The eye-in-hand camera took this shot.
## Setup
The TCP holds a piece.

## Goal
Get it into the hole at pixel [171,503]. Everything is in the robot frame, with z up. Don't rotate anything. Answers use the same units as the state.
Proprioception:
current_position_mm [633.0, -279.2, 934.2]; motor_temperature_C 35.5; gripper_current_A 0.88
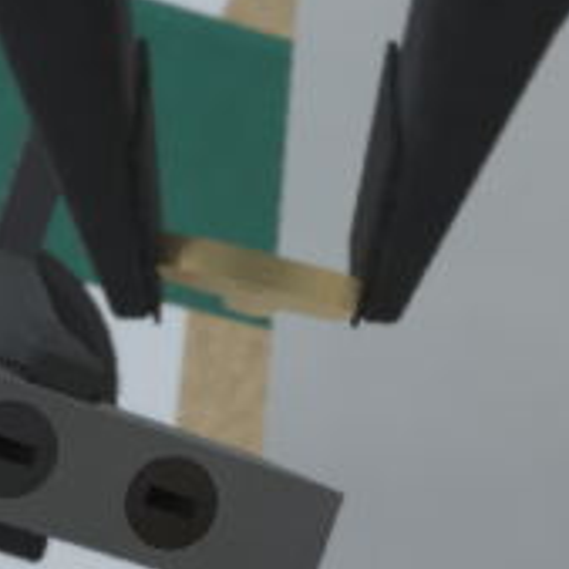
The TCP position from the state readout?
[633.0, -279.2, 934.2]
